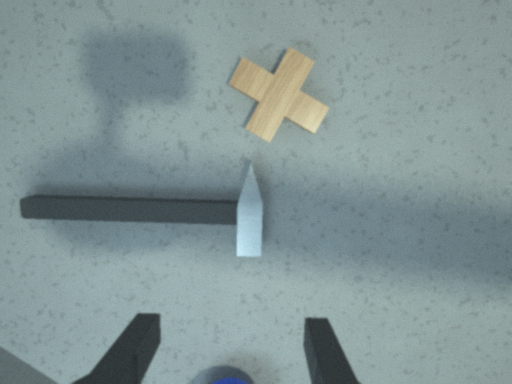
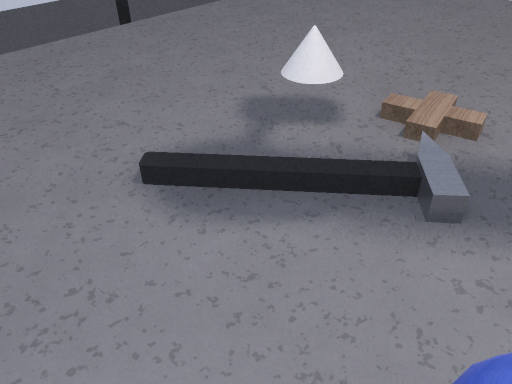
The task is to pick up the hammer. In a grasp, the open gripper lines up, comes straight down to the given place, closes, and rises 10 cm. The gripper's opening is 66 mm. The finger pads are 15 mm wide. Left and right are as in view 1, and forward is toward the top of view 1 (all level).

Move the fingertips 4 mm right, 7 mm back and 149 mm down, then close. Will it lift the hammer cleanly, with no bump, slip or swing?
Yes.
